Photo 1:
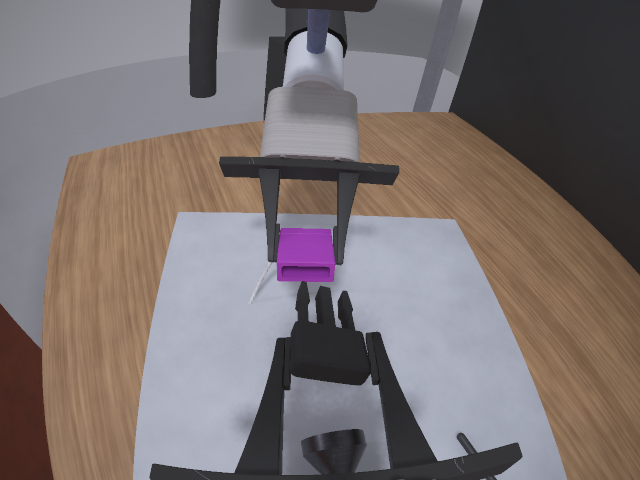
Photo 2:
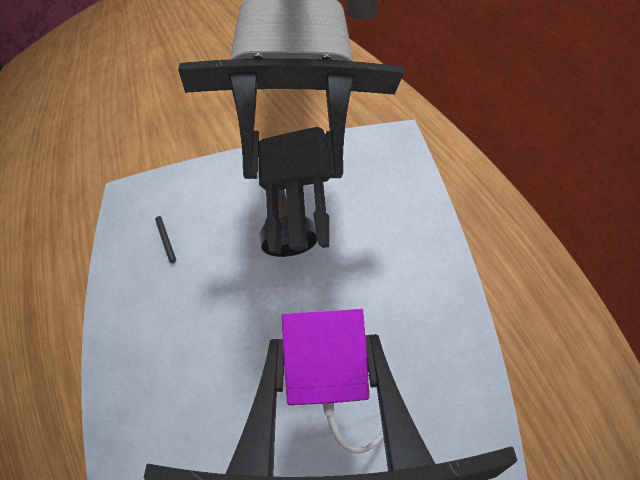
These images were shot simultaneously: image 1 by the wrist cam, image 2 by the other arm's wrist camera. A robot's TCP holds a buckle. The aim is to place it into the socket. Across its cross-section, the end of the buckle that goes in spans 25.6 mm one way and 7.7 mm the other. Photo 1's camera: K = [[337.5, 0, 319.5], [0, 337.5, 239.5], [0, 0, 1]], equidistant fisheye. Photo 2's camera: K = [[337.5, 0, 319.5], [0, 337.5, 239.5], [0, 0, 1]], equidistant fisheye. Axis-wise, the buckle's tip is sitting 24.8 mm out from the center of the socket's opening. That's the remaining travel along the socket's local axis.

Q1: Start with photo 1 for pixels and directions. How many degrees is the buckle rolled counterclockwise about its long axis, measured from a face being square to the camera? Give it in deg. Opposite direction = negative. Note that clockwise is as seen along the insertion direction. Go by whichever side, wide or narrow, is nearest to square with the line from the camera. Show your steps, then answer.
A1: Across its tip, its midline runs from (299, 287) to (344, 297)
Square to the camera, that would run from (298, 294) to (346, 289)
So it's rolled about 24° clockwise
Final answer: -24

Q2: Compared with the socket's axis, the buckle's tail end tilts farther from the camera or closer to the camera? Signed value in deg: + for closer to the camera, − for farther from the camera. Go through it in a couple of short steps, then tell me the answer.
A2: If it were straight, the buckle would be seen about 42° from end-on
It's seen about 38° from end-on
Its tail end leans 42 - 38 = 4° closer to the camera, so its tip points farther from the camera
Final answer: 4

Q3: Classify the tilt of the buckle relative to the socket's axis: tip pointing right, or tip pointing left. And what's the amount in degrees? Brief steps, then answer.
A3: Tip at (322, 292)
30 mm back along its center line: (327, 336)
If it were straight, that would be at (325, 340)
The difference has a component of 1.7 px right
At about 2.44 px/mm, that's 1.7 / 2.44 = 0.7 mm
Its tail end leans asin(0.7 / 30) = 1° that way, so its tip points left
Final answer: 1 degree left

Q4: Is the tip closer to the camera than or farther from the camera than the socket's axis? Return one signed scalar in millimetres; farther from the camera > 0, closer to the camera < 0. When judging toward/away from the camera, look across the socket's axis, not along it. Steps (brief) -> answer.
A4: Photo 1: tip at (322, 292), socket at (305, 272)
Photo 2: tip at (299, 249), socket at (322, 312)
Let g be the gap along the axis, d the offset away from photo 1's camera, and s the offset to the right in photo 1
s ≈ 8.2 mm
In photo 1 it looks 9.5 mm out along the axis: 0.62 g + 0.78 d - 0.03 s = 9.5
In photo 2 it looks 25.3 mm out along the axis: 1.0 g - 0.06 d + 0.01 s = 25.3
Solving: g = 24.8 mm, d = -7.2 mm
Final answer: -7.2

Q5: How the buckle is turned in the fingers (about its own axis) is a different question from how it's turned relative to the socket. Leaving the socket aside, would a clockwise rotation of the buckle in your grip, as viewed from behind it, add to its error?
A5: Yes

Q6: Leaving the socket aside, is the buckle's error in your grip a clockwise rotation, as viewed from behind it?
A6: Yes

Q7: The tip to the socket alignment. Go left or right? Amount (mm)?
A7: 8.2 mm left

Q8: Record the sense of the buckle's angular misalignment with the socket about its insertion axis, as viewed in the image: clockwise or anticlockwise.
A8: clockwise

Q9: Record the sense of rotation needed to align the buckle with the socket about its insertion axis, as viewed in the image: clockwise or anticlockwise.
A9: anticlockwise
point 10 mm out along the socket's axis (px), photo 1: (305, 284)
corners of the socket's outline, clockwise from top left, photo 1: (281, 265), (330, 266), (329, 278), (281, 278)
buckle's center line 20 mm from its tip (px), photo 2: (295, 201)
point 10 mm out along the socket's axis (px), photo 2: (320, 288)
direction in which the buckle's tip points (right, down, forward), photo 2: [0.08, 0.98, -0.20]
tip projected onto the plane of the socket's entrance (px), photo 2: (302, 312)
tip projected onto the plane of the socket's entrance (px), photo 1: (320, 261)
